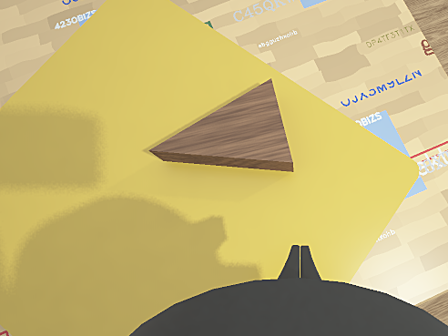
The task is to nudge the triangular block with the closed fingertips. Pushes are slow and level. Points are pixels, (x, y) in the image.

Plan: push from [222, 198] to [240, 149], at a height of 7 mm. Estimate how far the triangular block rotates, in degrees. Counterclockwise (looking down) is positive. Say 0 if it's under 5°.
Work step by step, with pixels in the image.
In the image, it goes mostly up.
The center of mass is at [241, 136].
The push's line passes through the center of mass.
Pushing up, through the center of mass, slides it with almost no turn.
Answer: 0
